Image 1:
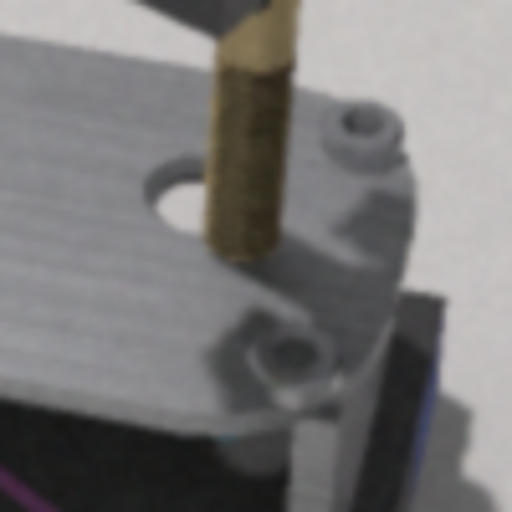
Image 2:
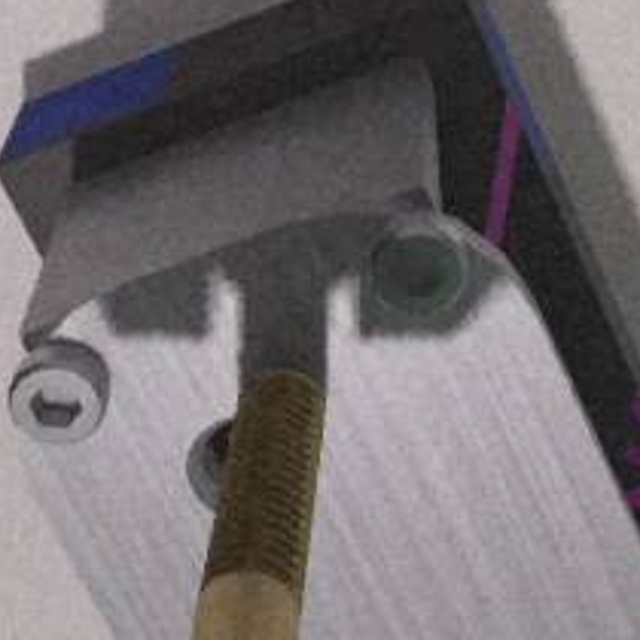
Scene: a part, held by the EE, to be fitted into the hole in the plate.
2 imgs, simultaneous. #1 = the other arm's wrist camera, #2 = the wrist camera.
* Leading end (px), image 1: (241, 237)
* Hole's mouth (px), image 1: (199, 193)
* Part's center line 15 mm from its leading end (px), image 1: (253, 75)
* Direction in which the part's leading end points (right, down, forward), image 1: [-0.04, 0.86, 0.51]
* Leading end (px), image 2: (282, 402)
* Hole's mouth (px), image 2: (250, 469)
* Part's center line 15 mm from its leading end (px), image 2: (254, 578)
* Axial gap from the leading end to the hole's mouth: 0 mm
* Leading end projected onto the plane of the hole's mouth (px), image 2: (282, 400)
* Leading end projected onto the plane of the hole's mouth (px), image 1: (241, 240)
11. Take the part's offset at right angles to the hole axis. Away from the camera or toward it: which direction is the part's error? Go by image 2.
Toward the camera.
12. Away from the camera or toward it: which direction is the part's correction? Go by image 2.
Away from the camera.
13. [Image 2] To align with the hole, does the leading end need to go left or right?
Left
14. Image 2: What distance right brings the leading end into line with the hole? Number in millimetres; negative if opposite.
-2
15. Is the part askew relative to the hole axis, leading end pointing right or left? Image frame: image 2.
Right
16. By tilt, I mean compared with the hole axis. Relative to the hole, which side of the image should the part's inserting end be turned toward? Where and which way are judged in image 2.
Left
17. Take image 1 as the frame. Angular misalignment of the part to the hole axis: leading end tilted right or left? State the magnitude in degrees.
Left, 2 deg
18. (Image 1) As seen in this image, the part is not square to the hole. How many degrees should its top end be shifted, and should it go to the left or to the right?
2 degrees, to the left
